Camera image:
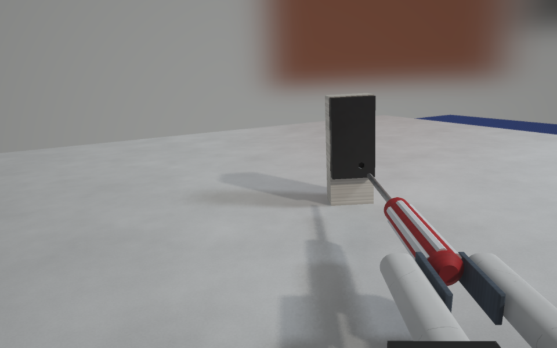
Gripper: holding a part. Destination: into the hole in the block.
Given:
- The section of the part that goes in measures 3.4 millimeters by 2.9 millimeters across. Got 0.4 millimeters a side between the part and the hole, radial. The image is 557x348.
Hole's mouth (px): (361,165)
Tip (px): (369,175)
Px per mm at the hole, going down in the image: 1.4
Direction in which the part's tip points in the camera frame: [0.02, -0.24, 0.97]
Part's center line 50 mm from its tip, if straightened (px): (391,198)
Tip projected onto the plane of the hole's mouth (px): (361,167)
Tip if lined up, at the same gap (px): (369,173)
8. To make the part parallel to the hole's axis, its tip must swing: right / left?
Left
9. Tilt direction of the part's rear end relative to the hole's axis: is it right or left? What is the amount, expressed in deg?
Left, 2.1°
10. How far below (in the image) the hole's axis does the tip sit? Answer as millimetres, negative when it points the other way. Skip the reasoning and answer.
2
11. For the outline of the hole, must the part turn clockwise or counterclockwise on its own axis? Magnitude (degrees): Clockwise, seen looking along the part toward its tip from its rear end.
Can't tell exactly from this view: probably between 5.0° clockwise and 44.0° counterclockwise. I'd look again from closer, or from another side.
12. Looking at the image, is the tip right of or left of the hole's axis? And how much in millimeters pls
0 mm
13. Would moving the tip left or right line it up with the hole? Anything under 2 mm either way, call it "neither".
neither
